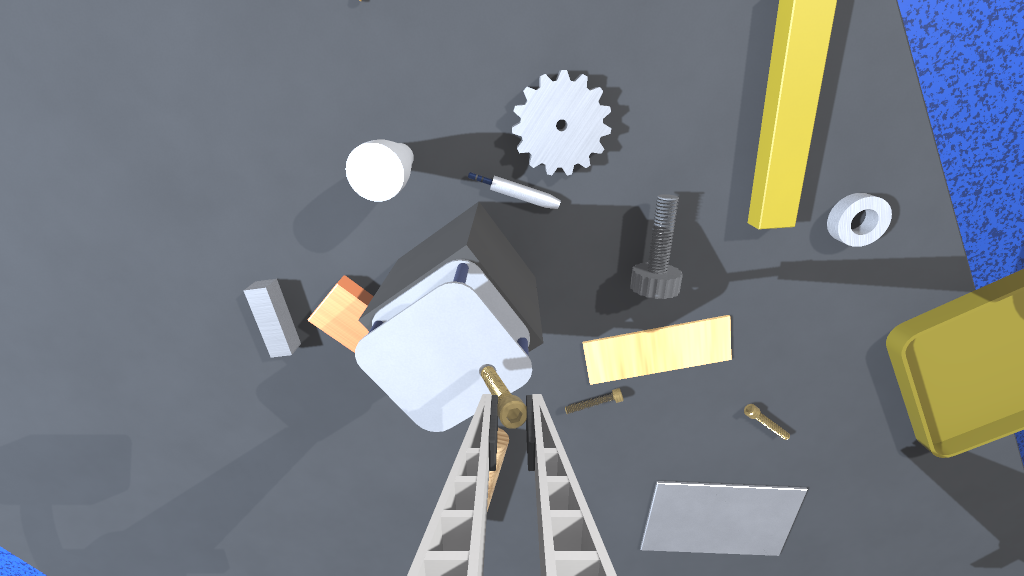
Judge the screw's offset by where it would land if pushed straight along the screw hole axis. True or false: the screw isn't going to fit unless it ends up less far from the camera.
False
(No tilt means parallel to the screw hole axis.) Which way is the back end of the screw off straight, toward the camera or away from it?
Toward the camera, by 15.9°.
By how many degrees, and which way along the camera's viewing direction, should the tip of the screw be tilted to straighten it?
15.9° toward the camera
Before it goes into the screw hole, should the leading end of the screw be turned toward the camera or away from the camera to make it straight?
toward
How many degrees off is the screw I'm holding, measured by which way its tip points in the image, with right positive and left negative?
-13.4°
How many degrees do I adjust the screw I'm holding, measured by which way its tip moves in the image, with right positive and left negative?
13.4°
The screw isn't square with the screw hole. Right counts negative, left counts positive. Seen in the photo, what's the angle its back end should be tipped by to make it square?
13.4°
